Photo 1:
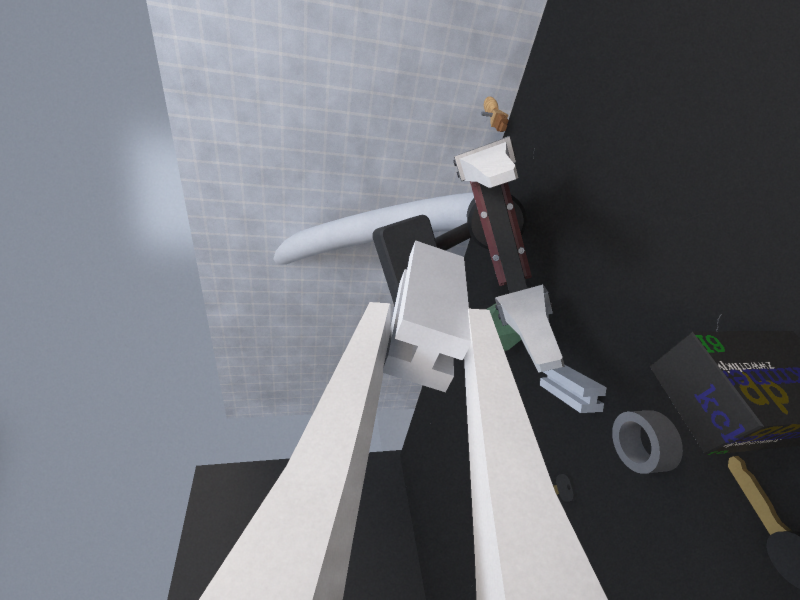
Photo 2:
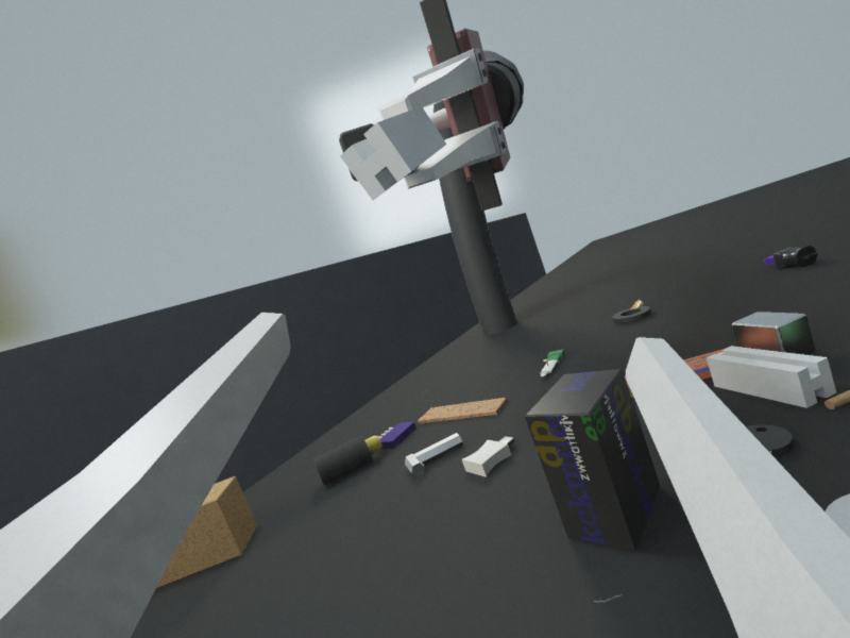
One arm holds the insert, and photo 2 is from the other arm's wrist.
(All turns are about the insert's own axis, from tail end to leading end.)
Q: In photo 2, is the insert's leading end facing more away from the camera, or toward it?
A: Toward

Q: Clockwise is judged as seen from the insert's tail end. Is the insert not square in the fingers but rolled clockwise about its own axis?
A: Yes

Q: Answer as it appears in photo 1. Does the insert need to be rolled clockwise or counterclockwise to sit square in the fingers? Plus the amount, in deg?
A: Counterclockwise, 17°

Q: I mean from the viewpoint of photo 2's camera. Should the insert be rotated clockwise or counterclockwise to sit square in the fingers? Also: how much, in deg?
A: Clockwise, 17°

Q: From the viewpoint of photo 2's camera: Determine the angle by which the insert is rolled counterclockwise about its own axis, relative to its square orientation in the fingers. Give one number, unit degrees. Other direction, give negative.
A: 17
